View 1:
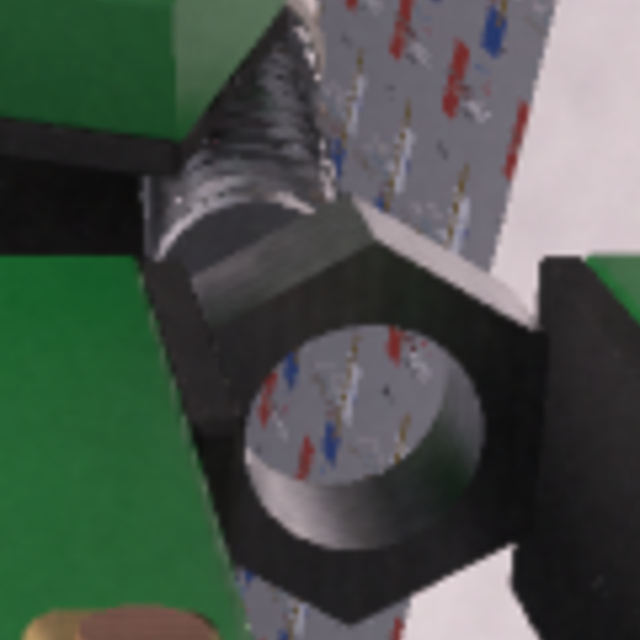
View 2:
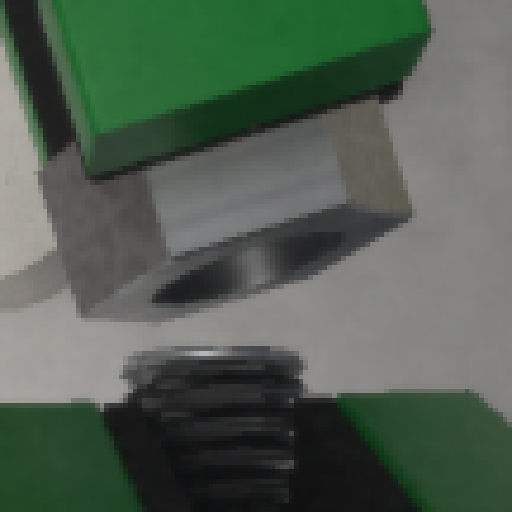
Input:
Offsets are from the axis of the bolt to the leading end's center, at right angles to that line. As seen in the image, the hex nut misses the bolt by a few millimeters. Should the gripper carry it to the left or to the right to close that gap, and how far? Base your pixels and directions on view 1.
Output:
To the left, 4 mm
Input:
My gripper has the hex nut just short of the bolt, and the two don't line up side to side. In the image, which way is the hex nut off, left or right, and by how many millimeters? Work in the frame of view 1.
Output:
Right, 4 mm
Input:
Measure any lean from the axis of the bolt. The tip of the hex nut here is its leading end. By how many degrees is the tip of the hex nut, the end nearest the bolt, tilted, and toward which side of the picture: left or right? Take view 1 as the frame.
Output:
5° to the left
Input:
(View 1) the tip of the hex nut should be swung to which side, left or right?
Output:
right
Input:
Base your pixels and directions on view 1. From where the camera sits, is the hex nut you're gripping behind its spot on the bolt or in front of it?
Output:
Behind
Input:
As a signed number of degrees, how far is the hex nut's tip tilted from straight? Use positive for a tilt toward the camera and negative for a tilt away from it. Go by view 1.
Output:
-16°
